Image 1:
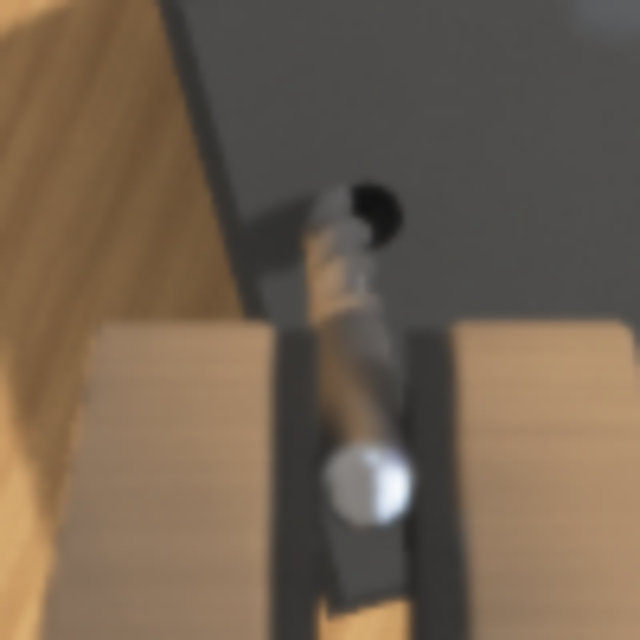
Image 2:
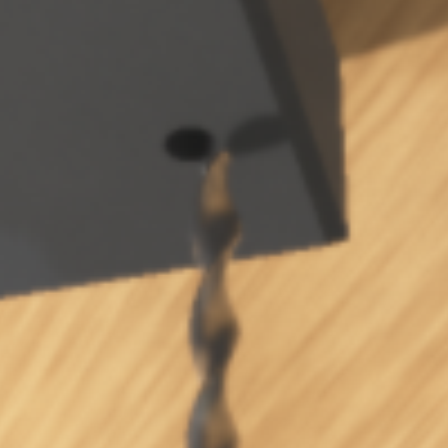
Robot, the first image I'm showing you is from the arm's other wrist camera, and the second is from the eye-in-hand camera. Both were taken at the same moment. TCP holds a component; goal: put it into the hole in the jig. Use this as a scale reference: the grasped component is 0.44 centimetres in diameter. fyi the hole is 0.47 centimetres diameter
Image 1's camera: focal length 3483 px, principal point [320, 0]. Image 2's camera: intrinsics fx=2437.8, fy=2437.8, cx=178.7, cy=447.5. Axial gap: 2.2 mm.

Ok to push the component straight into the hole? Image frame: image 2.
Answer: No. Move the component 2.3 mm left. Then slide it straight in.
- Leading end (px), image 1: [335, 217]
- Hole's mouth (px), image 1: [368, 216]
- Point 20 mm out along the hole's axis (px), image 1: [373, 274]
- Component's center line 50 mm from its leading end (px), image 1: [356, 397]
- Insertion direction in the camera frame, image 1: [0.00, -0.12, 0.99]
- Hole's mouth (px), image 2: [190, 144]
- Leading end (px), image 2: [216, 167]
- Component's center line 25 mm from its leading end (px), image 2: [213, 405]
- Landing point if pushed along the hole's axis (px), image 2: [216, 147]
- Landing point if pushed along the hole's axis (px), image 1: [335, 211]
